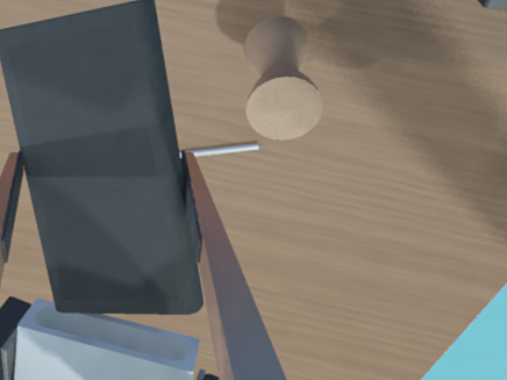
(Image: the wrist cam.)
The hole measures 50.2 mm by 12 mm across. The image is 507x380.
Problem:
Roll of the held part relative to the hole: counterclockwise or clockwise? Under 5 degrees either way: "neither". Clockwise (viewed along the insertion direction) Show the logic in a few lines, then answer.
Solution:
Across its tip, its midline runs from [60, 305] to [201, 307]
Matched to the hole, that would run from [56, 309] to [203, 302]
So it's rolled about 7° clockwise
So: clockwise

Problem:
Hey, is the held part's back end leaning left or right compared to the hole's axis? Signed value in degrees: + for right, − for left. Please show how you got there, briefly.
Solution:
Tip at [127, 306]
50 mm back along its center line: [97, 153]
If it were straight, that would be at [149, 157]
The difference has a component of 52.5 px left
At about 3.43 px/mm, that's 52.5 / 3.43 = 15.3 mm
Its back end leans asin(15.3 / 50) = 18° that way, so its tip points right
So: -18

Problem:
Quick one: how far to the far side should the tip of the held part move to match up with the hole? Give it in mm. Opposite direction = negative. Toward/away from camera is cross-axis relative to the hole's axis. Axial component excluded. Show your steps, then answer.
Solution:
Tip at [127, 306], hole at [109, 332]
Gap along the axis ≈ 9.6 mm
Pushed straight in, it lands at [123, 332]
Its miss has a component of 2.5 px to the far side
Scale that way ≈ 1.82 px/mm
Offset = 2.5 / 1.82 = 1.4 mm
So: -1.4

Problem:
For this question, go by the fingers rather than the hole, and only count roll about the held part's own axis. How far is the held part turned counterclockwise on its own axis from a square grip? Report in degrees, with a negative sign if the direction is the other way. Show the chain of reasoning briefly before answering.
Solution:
Across its tip, its midline runs from [60, 305] to [201, 307]
Square in the fingers, that would run from [52, 319] to [202, 293]
So it's rolled about 23° clockwise
So: -23

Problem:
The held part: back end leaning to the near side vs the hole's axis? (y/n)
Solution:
no

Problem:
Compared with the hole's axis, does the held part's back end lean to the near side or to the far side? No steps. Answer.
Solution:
far side

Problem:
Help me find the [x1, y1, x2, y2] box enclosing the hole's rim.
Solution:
[33, 307, 186, 360]

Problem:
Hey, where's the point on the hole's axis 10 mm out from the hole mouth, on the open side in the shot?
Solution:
[113, 305]

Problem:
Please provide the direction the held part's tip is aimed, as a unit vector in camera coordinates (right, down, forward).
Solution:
[0.19, 0.96, 0.22]

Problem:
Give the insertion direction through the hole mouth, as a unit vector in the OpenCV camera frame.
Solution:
[-0.11, 0.93, 0.34]
